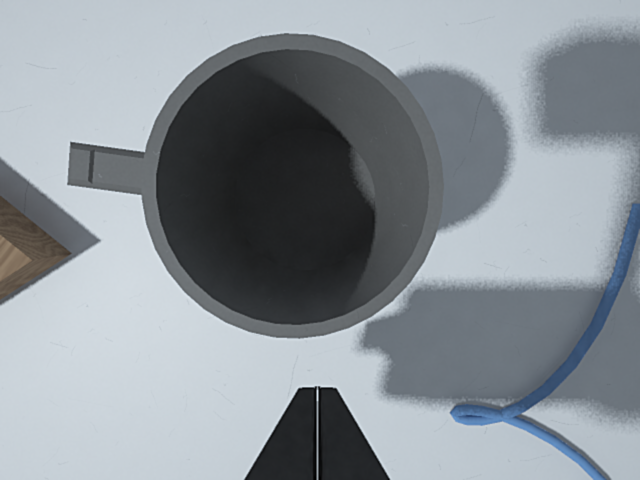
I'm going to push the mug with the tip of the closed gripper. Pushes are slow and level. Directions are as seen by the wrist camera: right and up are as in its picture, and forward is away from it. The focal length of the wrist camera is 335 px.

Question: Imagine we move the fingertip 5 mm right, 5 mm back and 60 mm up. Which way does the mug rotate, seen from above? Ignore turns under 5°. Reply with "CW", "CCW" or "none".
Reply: CCW

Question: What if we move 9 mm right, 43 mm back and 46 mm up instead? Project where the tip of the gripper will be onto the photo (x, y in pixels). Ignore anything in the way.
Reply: (354, 286)
